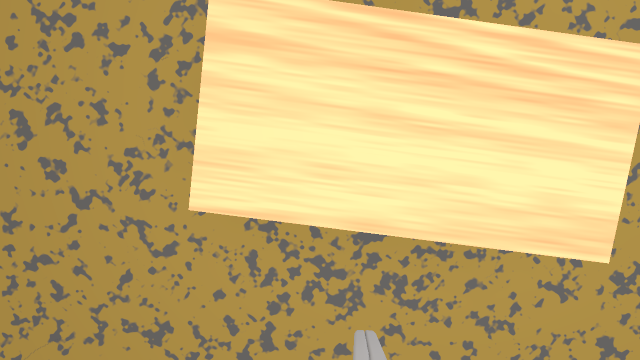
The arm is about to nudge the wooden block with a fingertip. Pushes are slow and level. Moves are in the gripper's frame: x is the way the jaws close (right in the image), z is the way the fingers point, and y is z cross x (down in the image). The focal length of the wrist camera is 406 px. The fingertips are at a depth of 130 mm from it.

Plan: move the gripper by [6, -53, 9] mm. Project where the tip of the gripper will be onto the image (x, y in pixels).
[390, 166]

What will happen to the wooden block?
It slides along with almost no turn.

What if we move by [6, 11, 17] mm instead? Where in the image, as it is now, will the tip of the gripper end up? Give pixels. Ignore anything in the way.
[373, 331]
